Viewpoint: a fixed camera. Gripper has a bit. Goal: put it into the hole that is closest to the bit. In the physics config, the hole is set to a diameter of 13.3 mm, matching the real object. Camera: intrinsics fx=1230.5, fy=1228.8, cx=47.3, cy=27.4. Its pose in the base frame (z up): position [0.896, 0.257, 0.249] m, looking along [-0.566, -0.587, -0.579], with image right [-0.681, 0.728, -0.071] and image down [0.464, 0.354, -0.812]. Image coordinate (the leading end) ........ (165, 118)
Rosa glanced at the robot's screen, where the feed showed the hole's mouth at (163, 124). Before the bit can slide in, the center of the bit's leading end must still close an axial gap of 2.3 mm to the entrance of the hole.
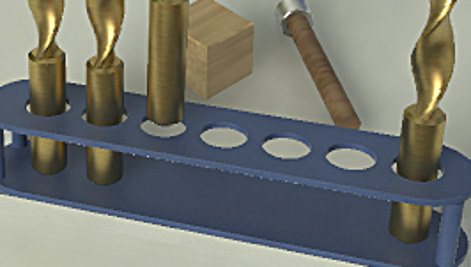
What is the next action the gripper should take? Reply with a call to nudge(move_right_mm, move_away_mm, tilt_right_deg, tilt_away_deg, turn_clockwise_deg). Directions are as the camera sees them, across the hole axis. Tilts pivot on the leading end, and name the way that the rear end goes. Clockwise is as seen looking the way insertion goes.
nudge(-0.4, 0.7, 0, 0, 0)
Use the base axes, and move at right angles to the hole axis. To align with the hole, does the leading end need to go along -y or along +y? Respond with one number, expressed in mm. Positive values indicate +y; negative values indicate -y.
-1
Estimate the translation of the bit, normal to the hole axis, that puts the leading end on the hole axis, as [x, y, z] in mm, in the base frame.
[-0.3, -0.7, -0.1]
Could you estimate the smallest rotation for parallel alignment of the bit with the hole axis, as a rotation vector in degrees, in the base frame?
[0, 0, 0]
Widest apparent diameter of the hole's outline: 47 px
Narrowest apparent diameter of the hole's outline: 24 px
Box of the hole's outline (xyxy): [139, 112, 187, 136]
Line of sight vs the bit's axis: 59.0°
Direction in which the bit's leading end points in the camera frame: [0.01, 0.89, 0.45]
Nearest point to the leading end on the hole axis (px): (163, 117)
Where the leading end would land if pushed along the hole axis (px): (164, 125)
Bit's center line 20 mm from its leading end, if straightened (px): (167, 55)
